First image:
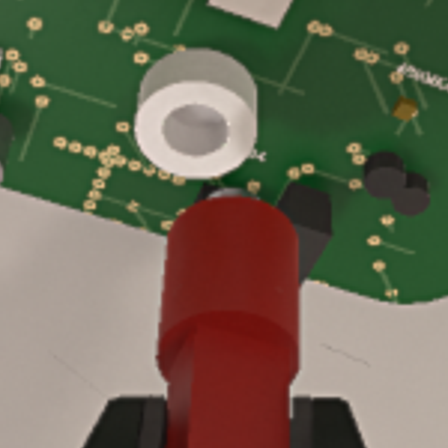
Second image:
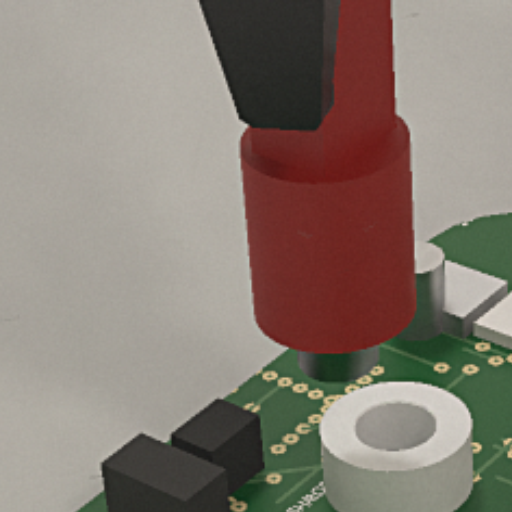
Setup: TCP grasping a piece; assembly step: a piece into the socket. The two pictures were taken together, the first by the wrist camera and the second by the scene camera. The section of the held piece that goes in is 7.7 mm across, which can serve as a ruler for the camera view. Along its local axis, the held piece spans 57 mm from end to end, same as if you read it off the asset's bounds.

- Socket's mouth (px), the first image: [195, 131]
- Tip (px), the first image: [234, 211]
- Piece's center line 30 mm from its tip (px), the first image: [226, 408]
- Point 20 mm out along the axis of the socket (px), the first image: [187, 242]
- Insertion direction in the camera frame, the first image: [-0.03, -0.70, 0.72]
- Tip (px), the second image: [338, 361]
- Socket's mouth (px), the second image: [395, 425]
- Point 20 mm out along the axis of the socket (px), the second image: [385, 251]
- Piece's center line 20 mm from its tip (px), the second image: [326, 175]
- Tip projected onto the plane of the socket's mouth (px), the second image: [344, 450]
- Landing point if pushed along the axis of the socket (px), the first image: [236, 155]
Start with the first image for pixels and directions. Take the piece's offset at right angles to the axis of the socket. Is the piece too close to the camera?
No.
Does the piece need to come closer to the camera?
Yes.
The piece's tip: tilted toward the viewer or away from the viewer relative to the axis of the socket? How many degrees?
0°
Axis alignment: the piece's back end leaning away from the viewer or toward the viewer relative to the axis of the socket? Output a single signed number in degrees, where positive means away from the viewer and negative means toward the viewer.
0
